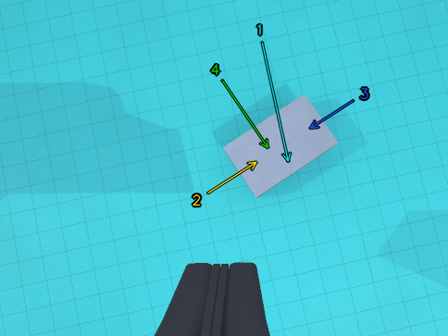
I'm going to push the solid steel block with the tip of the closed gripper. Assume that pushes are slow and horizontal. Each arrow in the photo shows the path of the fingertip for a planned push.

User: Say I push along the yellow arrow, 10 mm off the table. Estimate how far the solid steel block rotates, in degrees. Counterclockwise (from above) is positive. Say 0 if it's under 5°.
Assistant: 0

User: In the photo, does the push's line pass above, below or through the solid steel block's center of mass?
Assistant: Through it

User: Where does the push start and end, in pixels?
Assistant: From [207, 193] to [256, 162]
